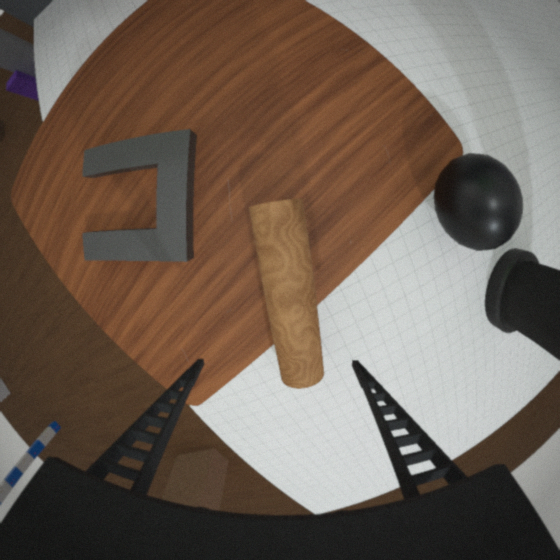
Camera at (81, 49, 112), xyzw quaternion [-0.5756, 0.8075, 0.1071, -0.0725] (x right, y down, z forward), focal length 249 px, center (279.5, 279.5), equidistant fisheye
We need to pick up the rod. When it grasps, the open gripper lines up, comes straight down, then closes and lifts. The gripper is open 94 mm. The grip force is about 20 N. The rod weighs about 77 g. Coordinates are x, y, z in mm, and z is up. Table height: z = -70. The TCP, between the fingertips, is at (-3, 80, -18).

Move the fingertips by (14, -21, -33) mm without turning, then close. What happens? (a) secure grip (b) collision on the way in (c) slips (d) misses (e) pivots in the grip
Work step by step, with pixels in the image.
Open fingertips: (233, 314) and (362, 314)
Their height above the table: 18 mm
Way in: clear.
The fingers overlap it by 17 mm from their tips.
Width at the pads: 36 mm
Once gripped, the pads press on it about 10° from head-on.
Weight: about 77 g
Center of mass: (291, 298), 12 mm horizontally from the middle of where it's gripped
The pads can hold that.
Answer: a

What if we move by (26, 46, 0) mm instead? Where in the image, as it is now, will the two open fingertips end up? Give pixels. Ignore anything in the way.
(133, 342) and (269, 352)

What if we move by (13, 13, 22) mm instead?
(165, 367) and (334, 373)

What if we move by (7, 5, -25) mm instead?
(204, 335) and (334, 337)

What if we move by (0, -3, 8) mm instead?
(205, 367) and (360, 368)
